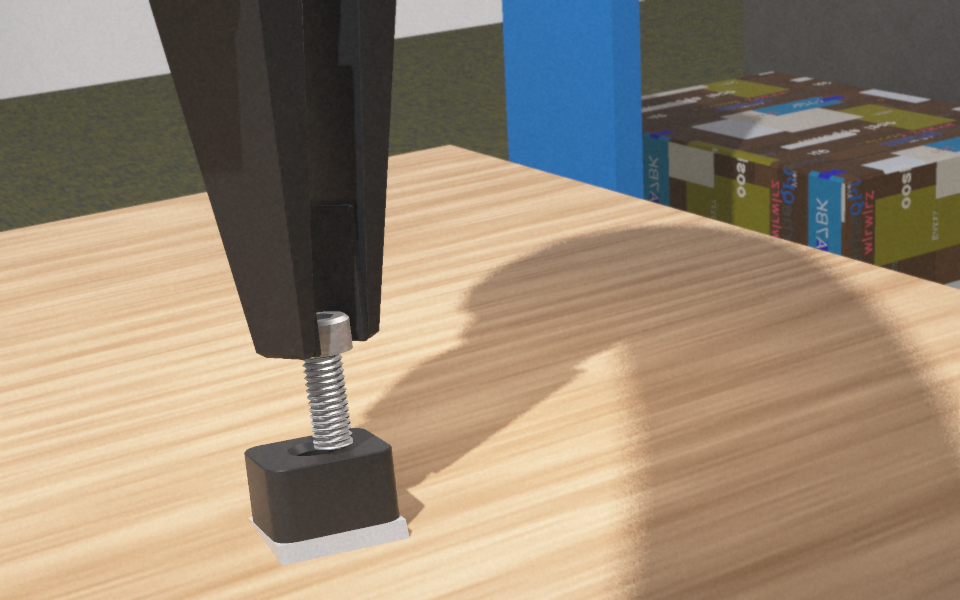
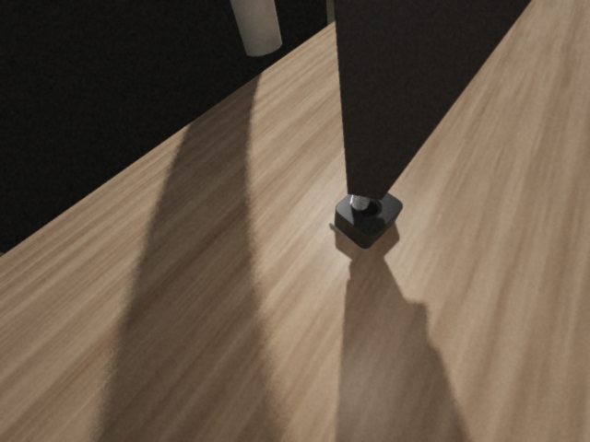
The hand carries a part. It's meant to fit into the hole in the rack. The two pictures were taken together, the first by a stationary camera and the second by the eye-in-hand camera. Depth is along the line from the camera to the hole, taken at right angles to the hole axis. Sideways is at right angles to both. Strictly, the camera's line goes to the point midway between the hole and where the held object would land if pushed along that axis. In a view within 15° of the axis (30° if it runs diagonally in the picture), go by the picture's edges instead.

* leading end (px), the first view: (333, 445)
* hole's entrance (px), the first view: (315, 448)
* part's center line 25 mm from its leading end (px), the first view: (320, 345)
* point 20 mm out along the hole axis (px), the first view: (305, 368)
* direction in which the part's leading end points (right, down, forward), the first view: [0.12, 0.98, 0.17]
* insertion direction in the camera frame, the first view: [0.10, 0.98, 0.17]
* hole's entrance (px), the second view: (369, 206)
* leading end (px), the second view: (359, 203)
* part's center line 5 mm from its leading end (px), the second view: (360, 198)
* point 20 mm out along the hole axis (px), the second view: (376, 185)
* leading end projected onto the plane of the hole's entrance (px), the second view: (359, 204)
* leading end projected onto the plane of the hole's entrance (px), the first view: (334, 450)
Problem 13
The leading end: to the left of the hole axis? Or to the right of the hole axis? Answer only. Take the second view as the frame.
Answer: left
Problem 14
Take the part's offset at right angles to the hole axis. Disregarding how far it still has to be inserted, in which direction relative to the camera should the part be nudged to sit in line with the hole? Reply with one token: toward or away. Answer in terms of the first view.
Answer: away
